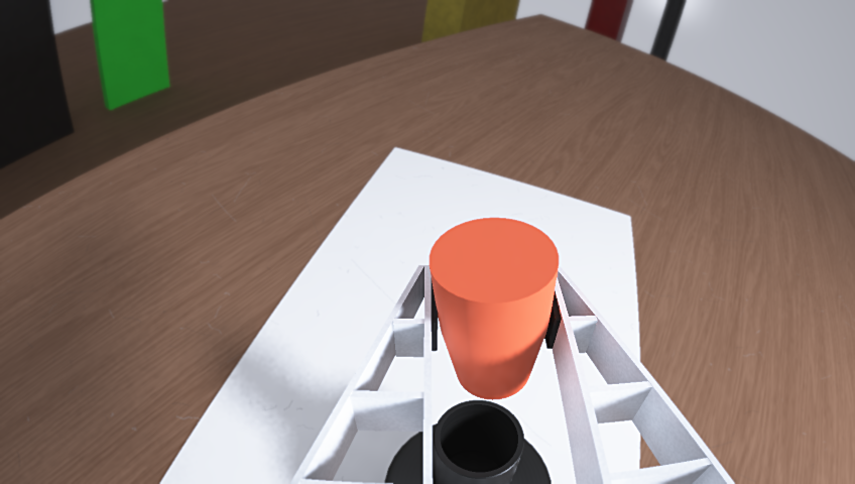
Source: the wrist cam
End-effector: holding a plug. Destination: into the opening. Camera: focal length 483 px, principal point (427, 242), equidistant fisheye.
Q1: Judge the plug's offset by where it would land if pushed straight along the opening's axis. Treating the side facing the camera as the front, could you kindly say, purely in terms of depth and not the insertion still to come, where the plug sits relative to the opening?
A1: In front of it

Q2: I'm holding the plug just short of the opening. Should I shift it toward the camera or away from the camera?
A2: I should shift it away from the camera.

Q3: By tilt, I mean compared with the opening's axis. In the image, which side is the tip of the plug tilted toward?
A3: Right
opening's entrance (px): (479, 437)
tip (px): (493, 368)
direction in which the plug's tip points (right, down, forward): [0.09, 0.78, 0.62]
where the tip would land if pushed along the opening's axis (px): (479, 440)
